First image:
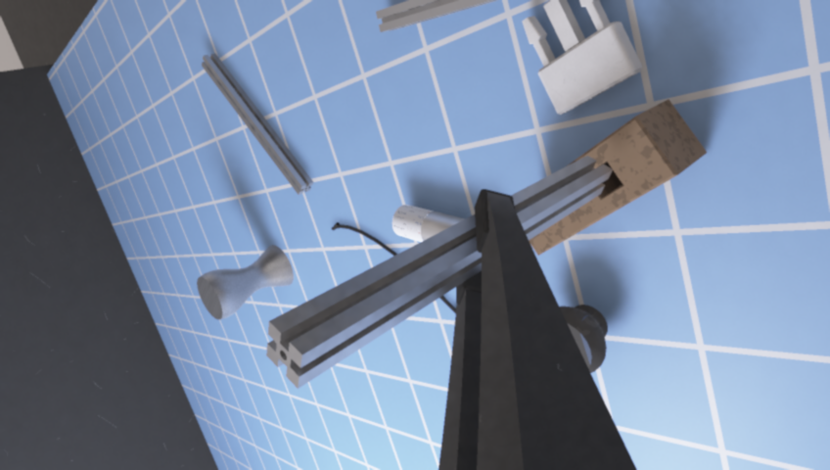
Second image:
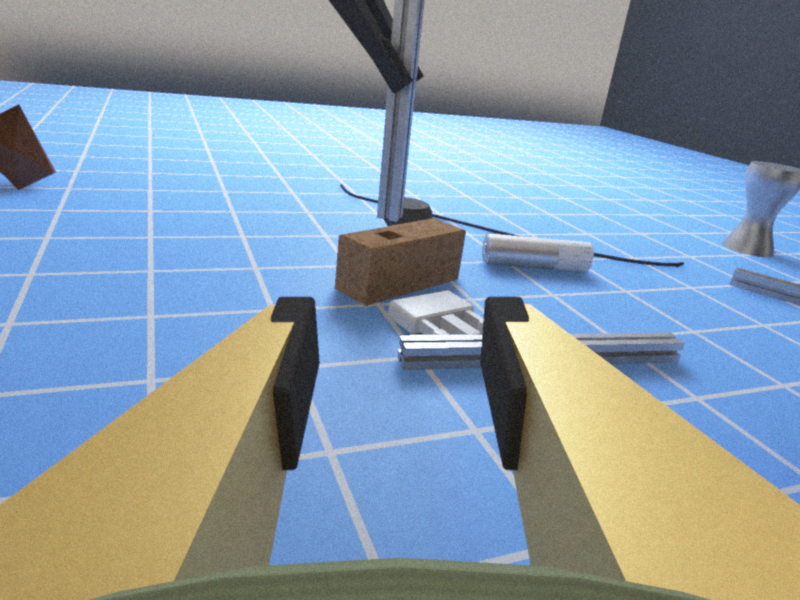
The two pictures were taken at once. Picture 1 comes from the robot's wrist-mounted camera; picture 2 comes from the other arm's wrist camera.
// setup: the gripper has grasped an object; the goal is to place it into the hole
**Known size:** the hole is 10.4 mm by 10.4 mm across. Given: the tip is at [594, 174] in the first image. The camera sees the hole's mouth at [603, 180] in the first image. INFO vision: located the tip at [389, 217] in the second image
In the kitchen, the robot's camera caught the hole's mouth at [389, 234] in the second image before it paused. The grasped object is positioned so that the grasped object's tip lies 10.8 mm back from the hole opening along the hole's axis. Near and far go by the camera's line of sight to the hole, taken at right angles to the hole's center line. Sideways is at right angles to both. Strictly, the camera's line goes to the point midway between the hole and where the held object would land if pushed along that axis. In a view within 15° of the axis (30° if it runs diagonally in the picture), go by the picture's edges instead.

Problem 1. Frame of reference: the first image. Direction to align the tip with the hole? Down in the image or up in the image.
down

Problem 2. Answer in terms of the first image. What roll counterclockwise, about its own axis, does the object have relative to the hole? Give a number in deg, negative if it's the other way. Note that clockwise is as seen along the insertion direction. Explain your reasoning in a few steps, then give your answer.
Across its tip, its midline runs from [581, 167] to [606, 181]
Matched to the hole, that would run from [586, 162] to [602, 186]
So it's rolled about 28° counterclockwise
Final answer: 28

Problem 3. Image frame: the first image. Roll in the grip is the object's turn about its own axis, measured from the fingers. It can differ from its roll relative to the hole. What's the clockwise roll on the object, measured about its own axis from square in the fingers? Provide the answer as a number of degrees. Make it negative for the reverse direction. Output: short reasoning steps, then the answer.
Across its tip, its midline runs from [581, 167] to [606, 181]
Square in the fingers, that would run from [581, 167] to [606, 181]
So it's rolled about 0°
Final answer: 0

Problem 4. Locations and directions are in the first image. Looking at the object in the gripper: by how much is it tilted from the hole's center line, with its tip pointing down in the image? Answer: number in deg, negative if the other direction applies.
1

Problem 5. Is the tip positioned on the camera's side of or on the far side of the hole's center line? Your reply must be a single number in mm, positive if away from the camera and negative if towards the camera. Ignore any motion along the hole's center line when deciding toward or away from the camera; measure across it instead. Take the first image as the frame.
-4.7

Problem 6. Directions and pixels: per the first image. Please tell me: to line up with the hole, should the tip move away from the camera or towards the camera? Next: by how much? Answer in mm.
4.7 mm away

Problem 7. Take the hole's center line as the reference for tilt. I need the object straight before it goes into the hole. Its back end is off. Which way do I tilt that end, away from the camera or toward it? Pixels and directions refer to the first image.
Away from the camera.

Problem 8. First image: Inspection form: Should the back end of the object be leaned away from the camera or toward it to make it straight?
The back end should be leaned 2° away from the camera.

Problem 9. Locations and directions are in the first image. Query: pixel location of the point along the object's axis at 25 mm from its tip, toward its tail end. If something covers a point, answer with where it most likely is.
[558, 195]

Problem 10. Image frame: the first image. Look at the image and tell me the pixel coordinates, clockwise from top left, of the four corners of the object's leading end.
[587, 155], [612, 169], [600, 193], [576, 179]

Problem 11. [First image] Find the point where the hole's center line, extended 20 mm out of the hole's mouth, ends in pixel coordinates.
[576, 197]

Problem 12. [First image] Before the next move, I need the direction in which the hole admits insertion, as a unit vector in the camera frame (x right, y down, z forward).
[0.68, -0.36, 0.64]

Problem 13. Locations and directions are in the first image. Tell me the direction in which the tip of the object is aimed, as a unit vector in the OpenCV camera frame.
[0.66, -0.33, 0.67]

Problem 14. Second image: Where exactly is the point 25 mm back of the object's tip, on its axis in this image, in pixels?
[394, 165]

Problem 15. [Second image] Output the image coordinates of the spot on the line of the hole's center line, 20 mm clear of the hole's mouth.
[394, 195]

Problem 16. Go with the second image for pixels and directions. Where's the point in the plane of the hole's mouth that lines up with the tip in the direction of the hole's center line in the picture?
[387, 238]

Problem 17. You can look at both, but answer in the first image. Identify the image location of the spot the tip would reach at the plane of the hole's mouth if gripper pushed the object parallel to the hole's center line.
[608, 166]
